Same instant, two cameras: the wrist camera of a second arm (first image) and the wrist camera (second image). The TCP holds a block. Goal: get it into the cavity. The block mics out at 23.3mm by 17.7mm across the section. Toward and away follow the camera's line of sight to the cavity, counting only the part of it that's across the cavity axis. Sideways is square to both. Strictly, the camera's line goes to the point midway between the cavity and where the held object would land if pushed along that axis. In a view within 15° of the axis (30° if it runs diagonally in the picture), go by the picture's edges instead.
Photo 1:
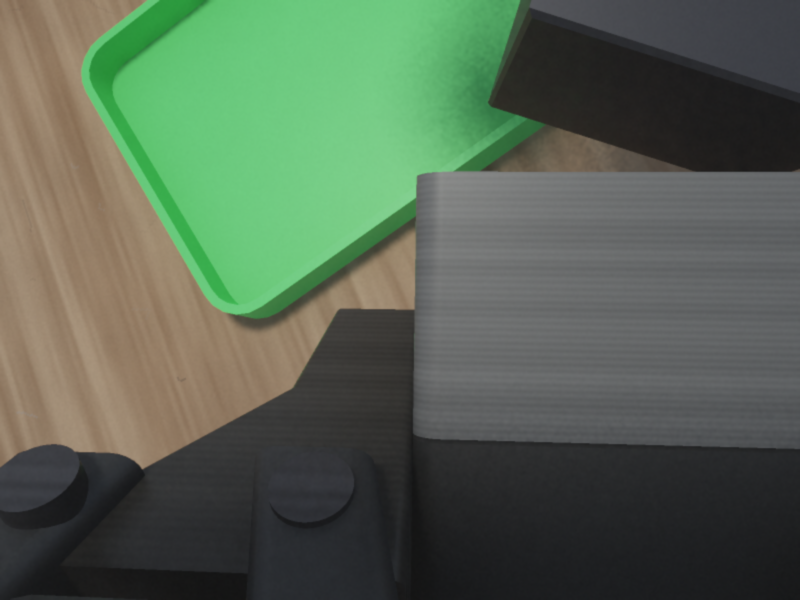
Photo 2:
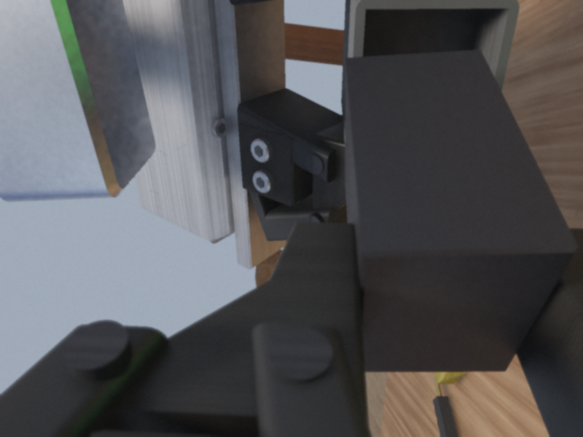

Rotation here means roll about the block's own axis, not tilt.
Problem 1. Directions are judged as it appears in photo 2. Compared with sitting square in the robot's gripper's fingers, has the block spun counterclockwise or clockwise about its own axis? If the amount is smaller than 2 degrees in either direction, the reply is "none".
Counterclockwise
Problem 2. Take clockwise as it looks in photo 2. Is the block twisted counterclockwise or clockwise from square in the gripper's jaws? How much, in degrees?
Counterclockwise, 3 degrees
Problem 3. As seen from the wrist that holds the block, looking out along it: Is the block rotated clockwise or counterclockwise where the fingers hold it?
Counterclockwise
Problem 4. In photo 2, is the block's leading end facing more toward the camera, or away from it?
Away
